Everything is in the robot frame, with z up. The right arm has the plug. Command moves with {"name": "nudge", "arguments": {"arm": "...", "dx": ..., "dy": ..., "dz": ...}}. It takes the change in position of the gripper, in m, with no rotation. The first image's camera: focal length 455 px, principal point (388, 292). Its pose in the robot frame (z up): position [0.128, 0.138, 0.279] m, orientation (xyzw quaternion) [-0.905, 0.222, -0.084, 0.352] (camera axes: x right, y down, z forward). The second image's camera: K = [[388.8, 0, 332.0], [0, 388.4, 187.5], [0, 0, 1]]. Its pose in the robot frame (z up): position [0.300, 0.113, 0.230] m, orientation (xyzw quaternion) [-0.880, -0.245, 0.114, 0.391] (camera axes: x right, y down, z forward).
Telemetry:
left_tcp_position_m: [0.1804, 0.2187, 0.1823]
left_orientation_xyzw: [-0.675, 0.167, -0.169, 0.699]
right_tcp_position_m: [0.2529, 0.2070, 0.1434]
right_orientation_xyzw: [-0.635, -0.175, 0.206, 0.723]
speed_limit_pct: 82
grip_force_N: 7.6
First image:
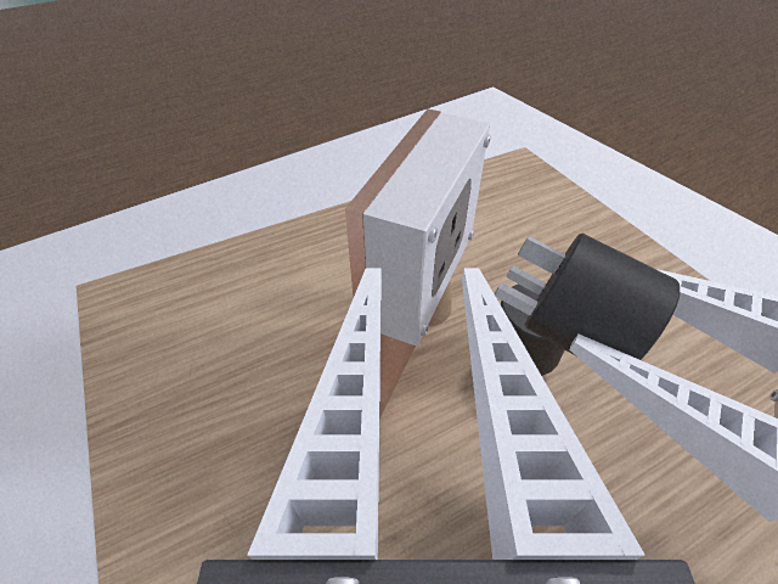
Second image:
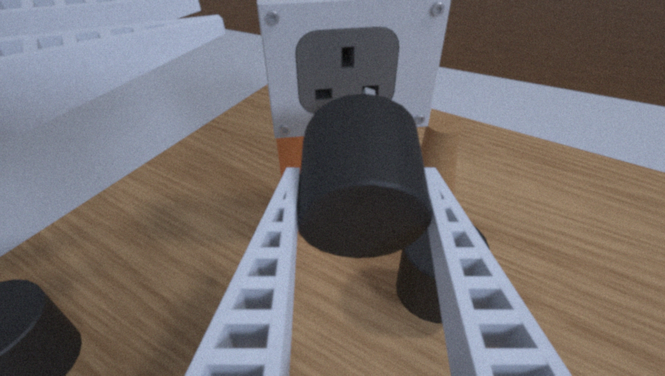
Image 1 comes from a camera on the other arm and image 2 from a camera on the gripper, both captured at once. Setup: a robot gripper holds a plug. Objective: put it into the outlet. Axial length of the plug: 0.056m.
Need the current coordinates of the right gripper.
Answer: [0.2529, 0.2070, 0.1434]
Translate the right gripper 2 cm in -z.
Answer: {"name": "nudge", "arguments": {"arm": "right", "dx": 0.0000, "dy": 0.0000, "dz": -0.0200}}
